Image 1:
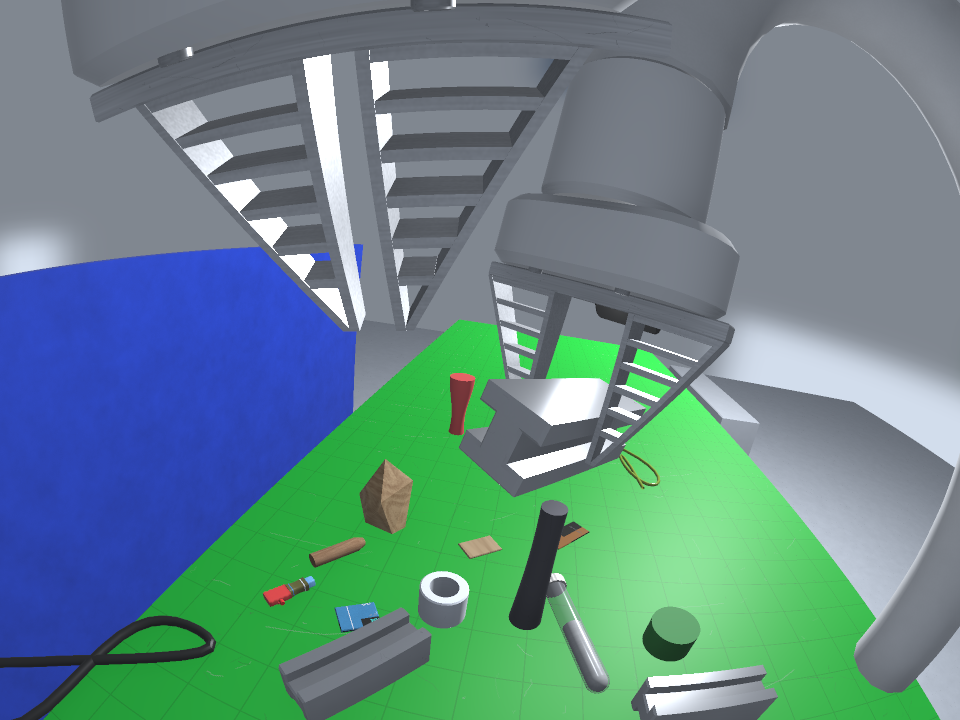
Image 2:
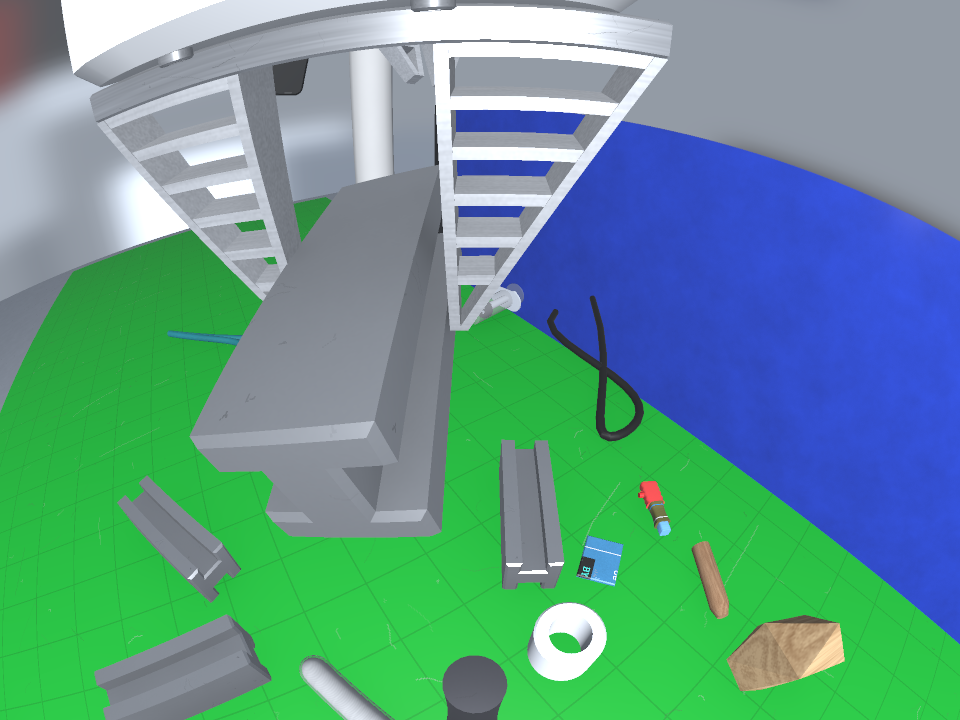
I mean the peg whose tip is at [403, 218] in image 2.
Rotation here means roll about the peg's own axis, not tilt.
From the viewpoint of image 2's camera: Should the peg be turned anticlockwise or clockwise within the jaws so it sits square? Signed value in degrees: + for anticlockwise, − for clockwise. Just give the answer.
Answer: -10
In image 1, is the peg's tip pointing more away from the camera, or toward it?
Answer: toward
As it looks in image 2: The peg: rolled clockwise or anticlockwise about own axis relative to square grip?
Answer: anticlockwise
